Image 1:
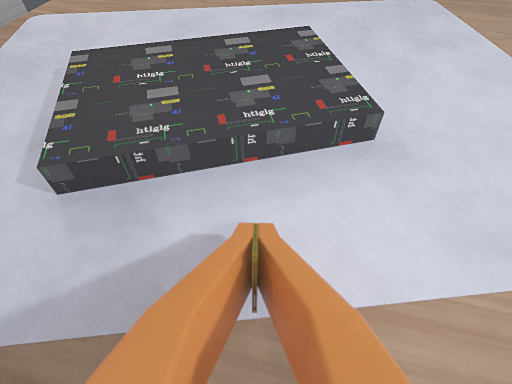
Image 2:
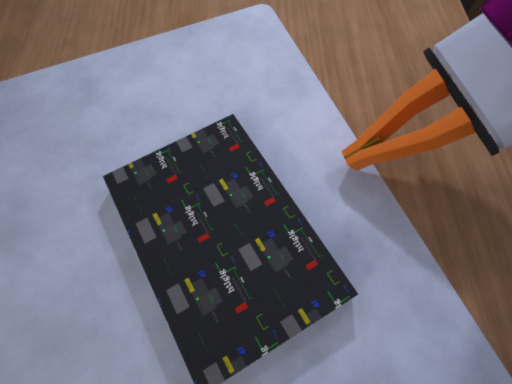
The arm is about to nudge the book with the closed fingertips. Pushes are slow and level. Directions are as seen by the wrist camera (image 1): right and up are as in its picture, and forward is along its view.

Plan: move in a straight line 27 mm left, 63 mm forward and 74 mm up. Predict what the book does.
It slides along with almost no turn.

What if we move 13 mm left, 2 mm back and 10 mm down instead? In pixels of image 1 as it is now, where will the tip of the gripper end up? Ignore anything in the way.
(227, 267)

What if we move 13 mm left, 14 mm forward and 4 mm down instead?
(230, 250)
